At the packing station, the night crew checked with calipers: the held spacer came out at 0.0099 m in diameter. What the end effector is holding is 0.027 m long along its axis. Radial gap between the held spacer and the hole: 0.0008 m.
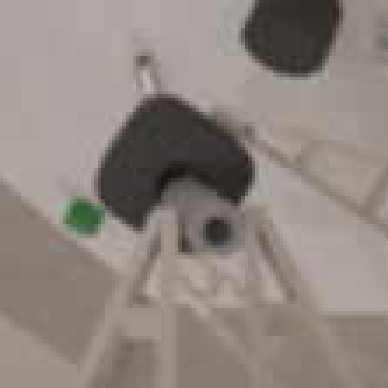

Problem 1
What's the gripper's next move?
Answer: Tilt the held spacer's tail end 8.6 degrees left, pivoting on its tip. Then push it straight in.
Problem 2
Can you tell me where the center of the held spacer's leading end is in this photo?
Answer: [185, 203]
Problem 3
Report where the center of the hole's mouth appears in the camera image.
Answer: [181, 188]
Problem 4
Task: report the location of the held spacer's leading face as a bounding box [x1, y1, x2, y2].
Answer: [161, 178, 209, 227]
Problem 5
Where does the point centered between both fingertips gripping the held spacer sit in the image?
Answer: [208, 216]
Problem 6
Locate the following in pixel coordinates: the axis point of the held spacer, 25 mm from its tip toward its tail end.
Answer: [214, 228]
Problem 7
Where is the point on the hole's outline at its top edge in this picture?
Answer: [181, 163]
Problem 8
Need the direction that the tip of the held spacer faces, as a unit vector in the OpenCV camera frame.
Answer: [-0.23, 0.07, 0.97]
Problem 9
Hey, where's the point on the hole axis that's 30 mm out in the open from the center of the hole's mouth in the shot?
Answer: [189, 216]
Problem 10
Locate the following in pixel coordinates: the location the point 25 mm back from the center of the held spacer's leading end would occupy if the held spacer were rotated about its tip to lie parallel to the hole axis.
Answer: [193, 230]
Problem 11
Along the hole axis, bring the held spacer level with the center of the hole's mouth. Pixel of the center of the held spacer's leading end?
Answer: [181, 188]
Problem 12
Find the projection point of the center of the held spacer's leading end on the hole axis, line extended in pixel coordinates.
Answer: [185, 203]
